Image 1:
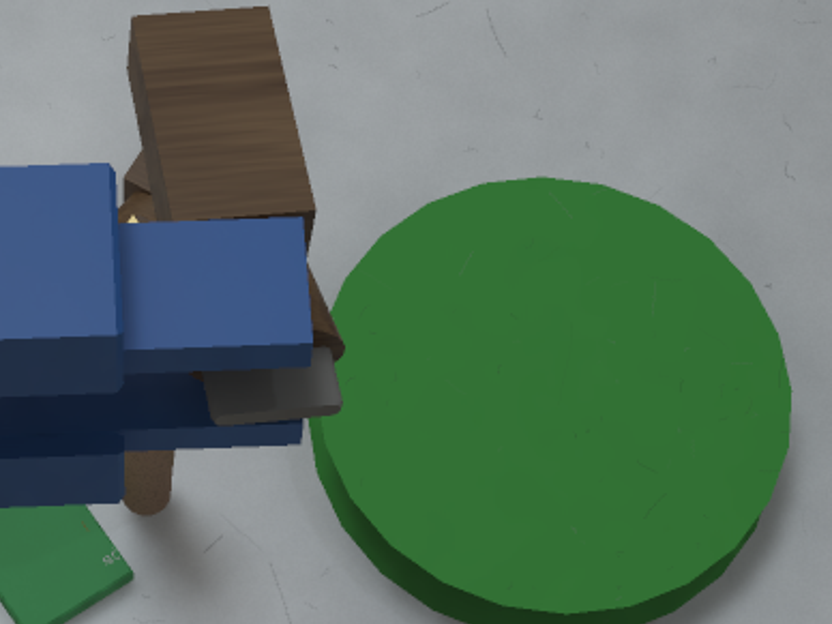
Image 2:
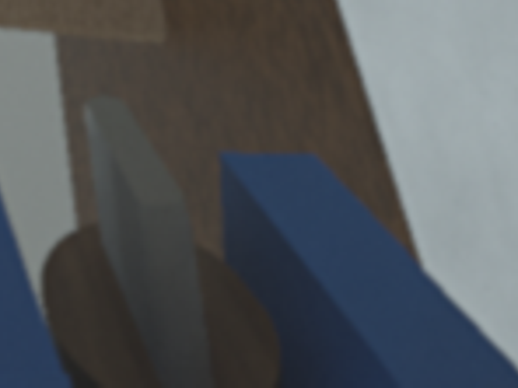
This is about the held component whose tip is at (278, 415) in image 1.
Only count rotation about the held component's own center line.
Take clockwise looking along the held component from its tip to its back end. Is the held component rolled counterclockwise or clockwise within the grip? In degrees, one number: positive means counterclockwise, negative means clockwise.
-4.3
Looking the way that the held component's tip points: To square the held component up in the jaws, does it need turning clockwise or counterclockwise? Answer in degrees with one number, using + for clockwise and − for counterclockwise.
4.3
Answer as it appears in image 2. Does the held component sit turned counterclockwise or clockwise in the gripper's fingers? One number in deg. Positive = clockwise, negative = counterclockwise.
4.3
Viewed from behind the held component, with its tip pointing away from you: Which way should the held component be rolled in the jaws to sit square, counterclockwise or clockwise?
clockwise
